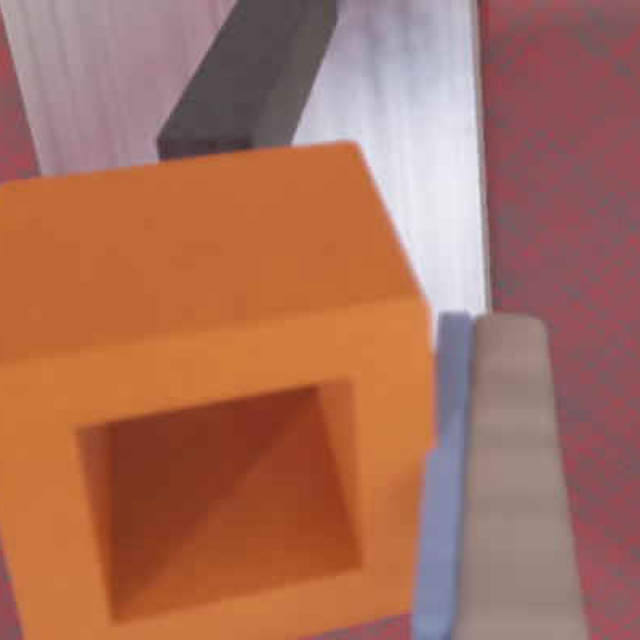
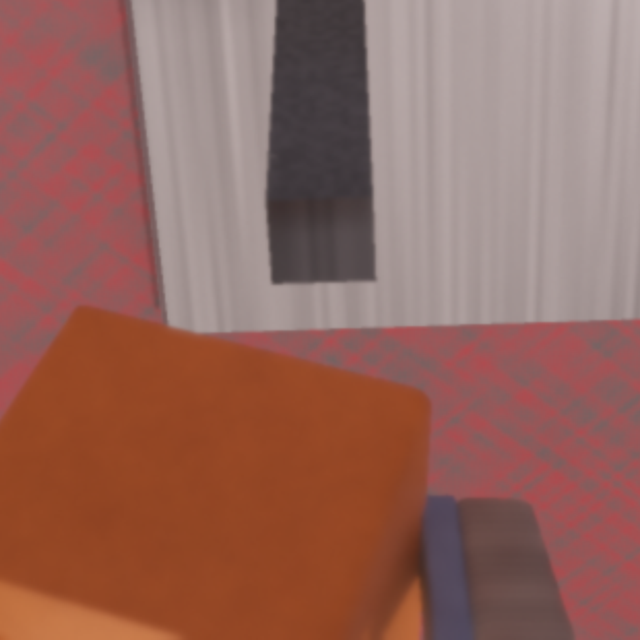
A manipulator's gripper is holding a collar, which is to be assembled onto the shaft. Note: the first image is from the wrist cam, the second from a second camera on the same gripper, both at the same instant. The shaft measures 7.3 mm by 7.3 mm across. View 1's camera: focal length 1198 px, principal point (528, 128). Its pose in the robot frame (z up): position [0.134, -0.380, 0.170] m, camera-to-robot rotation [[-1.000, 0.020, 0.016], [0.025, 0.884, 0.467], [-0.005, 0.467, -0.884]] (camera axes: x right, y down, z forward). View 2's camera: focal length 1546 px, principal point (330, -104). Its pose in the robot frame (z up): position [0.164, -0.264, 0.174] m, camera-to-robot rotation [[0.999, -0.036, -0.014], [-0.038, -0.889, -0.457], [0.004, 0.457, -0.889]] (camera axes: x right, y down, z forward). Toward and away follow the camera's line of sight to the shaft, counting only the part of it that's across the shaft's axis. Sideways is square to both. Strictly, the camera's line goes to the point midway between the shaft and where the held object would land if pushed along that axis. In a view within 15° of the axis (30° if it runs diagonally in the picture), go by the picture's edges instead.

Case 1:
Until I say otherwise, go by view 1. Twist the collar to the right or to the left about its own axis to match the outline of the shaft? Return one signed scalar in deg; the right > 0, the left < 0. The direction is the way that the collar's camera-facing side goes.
-2.8
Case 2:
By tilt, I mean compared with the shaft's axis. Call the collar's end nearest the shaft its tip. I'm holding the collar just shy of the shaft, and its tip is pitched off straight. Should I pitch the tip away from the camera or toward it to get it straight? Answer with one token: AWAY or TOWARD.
TOWARD
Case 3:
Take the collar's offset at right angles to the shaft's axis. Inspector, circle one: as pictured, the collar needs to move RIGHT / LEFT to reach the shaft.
Left
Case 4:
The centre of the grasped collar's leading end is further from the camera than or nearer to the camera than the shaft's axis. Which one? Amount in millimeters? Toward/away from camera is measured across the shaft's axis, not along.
3.4 mm nearer
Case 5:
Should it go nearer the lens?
No
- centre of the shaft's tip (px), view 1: (210, 180)
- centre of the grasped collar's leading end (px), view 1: (201, 305)
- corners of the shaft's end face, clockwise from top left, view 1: (155, 139), (251, 137), (263, 219), (170, 221)
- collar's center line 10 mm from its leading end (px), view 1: (216, 405)
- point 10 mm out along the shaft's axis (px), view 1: (176, 252)
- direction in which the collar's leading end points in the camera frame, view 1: [-0.31, -0.43, 0.85]
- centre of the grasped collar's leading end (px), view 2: (250, 475)
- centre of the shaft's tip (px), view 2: (321, 241)
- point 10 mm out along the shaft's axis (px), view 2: (321, 345)
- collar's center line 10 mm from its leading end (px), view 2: (183, 620)
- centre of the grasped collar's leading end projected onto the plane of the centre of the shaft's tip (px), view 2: (262, 262)
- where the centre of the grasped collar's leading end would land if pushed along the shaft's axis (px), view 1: (261, 160)
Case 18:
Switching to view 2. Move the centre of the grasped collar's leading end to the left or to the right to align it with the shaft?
right
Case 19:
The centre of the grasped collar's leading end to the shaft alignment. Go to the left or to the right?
right
